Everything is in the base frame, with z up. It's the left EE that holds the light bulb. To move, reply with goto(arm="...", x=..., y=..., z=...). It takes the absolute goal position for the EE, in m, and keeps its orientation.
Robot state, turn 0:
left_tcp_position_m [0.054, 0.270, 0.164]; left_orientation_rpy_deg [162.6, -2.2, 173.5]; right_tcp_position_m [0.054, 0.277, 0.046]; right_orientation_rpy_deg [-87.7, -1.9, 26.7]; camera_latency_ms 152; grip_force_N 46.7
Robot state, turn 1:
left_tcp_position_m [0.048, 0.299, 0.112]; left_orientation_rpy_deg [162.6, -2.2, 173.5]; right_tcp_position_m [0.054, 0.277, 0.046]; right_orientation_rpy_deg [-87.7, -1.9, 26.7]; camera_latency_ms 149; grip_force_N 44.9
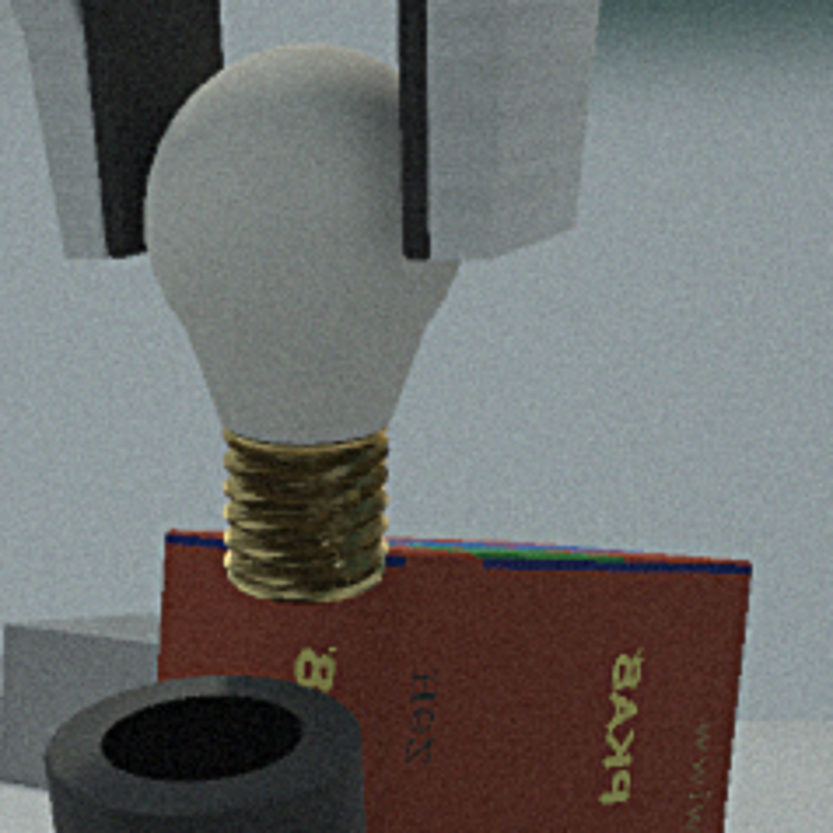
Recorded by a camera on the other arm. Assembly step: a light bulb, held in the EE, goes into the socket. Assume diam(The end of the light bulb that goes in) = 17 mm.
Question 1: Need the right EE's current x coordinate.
0.054 m

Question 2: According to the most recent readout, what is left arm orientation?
[162.6, -2.2, 173.5]

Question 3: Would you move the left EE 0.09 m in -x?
goto(arm="left", x=-0.042, y=0.299, z=0.112)
